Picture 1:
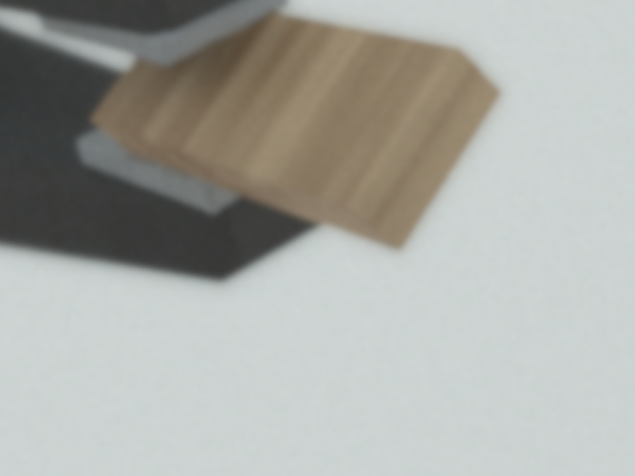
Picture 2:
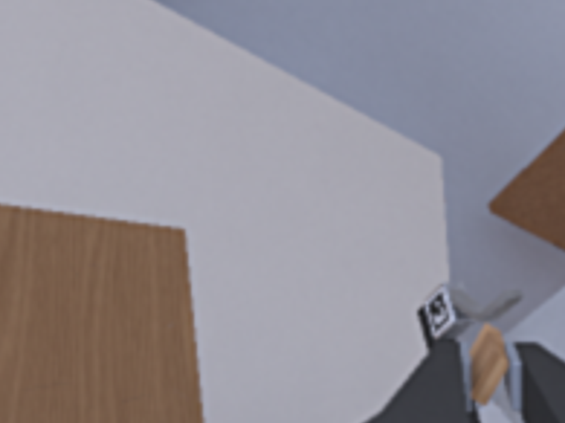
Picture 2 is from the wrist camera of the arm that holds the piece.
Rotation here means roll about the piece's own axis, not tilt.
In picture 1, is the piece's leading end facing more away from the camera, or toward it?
toward
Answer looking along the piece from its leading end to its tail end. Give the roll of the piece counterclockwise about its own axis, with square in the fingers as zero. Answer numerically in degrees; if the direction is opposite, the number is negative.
30
